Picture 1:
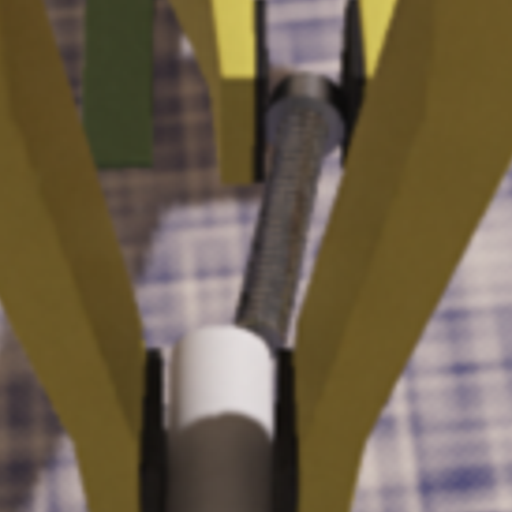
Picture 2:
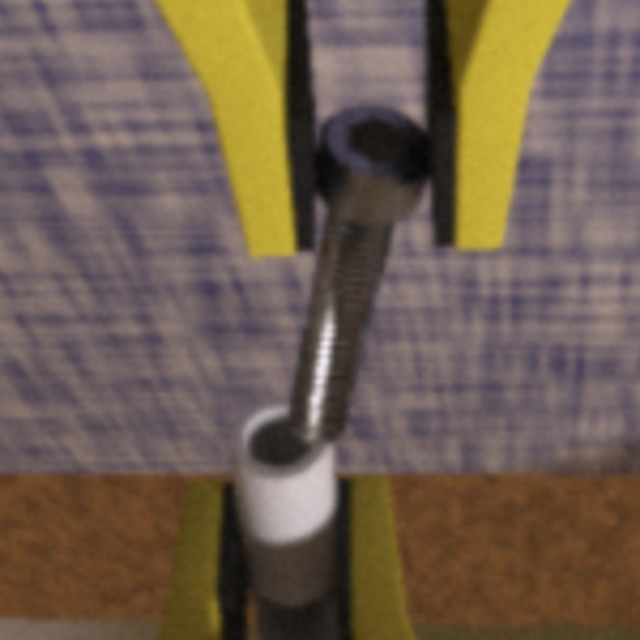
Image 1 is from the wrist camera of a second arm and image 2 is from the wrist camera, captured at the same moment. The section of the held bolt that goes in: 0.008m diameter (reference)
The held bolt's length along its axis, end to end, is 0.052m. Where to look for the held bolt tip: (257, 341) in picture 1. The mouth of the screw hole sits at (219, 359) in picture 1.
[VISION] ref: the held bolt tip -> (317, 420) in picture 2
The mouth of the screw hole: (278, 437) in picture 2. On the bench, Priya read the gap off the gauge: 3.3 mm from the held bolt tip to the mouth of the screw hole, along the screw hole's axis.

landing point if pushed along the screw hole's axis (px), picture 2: (318, 435)
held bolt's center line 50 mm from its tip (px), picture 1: (308, 109)
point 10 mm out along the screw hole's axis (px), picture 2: (273, 392)
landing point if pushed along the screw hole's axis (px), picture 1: (258, 359)

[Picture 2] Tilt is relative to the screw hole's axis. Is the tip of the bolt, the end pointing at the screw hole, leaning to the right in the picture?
No
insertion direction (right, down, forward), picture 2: [0.02, 0.68, 0.74]
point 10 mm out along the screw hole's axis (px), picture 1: (219, 305)

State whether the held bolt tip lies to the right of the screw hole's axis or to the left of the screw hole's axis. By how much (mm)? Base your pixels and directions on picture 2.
right, 5.2 mm

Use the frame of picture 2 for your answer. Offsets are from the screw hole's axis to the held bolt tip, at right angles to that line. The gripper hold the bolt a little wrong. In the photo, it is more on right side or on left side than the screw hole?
Right side
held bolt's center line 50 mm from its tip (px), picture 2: (374, 152)

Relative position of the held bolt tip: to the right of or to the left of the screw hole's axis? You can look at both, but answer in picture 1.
right

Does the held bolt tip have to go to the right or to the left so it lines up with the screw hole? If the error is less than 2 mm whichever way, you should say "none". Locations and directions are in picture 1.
left
